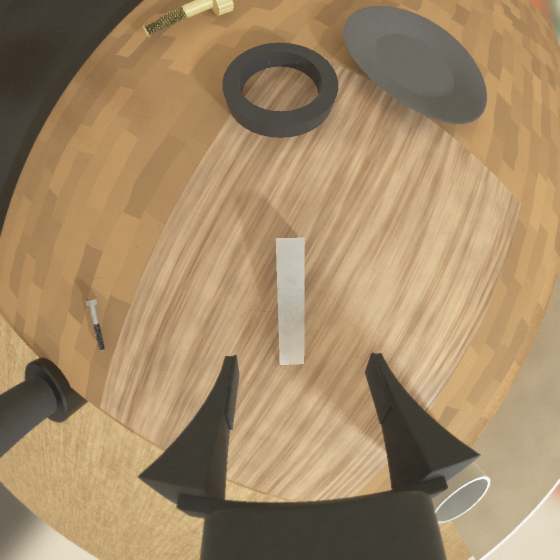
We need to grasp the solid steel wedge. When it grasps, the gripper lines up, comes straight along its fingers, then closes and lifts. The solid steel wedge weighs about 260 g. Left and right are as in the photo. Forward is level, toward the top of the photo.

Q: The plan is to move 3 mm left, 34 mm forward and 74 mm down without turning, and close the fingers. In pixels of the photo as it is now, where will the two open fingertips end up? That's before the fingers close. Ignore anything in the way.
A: (247, 283) and (334, 283)

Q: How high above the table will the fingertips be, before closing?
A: 33 mm

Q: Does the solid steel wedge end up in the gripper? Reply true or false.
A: false
